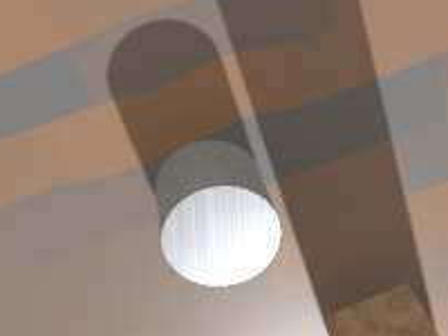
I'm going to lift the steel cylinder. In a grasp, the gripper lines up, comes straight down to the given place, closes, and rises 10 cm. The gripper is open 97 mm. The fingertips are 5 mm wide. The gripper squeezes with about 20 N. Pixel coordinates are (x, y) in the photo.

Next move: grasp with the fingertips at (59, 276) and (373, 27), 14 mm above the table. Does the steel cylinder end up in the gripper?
No
